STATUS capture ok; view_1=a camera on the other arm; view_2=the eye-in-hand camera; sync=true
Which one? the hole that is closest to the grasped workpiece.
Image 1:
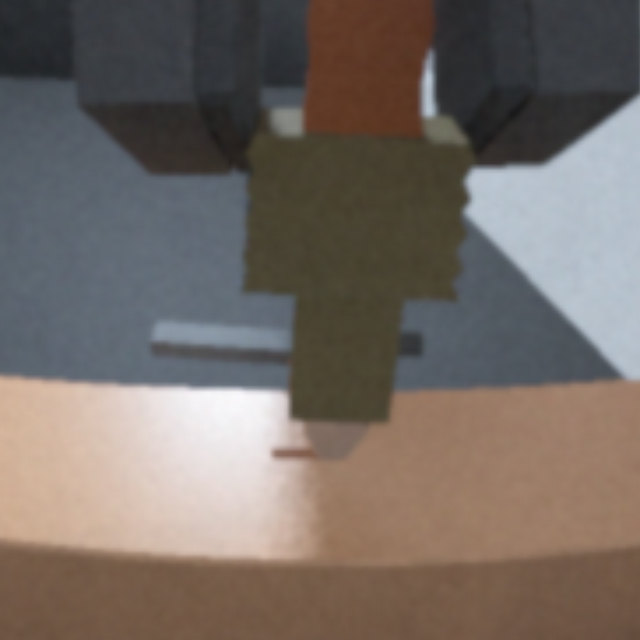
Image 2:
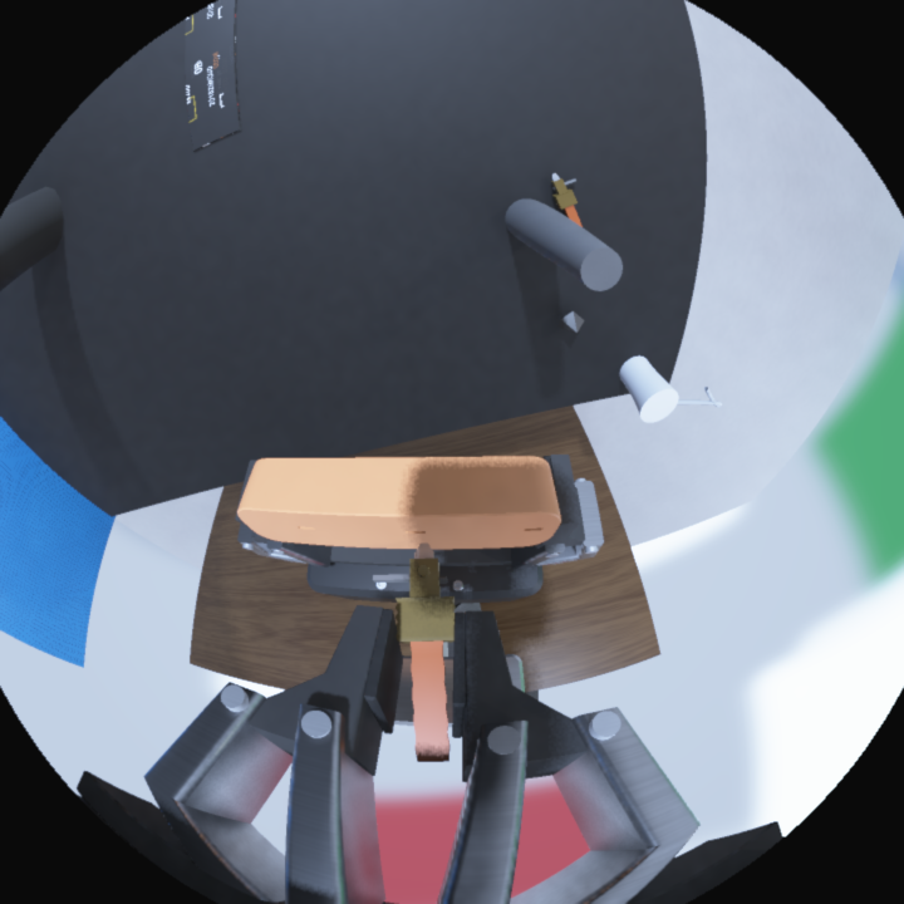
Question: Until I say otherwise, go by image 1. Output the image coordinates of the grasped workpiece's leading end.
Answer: (331, 458)

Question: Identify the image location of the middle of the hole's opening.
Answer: (303, 453)

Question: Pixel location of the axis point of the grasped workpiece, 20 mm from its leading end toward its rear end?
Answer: (356, 191)

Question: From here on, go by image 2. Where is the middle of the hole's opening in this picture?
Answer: (415, 532)

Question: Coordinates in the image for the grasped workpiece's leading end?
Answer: (424, 543)

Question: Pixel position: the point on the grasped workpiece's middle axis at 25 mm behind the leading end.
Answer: (427, 645)

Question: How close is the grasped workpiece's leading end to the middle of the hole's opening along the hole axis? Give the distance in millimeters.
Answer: 1.7 mm

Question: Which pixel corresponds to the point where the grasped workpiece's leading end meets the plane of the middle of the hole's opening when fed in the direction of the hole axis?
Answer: (424, 536)

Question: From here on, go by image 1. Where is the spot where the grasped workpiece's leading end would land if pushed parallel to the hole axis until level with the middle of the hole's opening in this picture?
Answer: (331, 477)

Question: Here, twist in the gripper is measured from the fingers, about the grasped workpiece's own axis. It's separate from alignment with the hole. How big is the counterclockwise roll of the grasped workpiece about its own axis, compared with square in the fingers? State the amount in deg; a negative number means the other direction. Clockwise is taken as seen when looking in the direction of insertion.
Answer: 0

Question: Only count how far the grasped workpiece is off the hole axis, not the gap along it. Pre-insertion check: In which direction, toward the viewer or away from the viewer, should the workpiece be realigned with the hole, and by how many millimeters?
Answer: Away from the viewer, 2.7 mm

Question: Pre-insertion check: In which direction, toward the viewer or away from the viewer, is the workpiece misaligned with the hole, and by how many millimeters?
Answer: Toward the viewer, 2.7 mm

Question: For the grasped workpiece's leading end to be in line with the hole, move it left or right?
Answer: Left

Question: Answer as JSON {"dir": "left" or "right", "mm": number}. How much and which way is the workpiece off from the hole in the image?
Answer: {"dir": "right", "mm": 2.0}

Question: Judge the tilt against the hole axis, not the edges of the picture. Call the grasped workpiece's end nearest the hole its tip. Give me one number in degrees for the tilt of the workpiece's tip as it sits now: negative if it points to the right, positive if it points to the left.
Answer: +3°
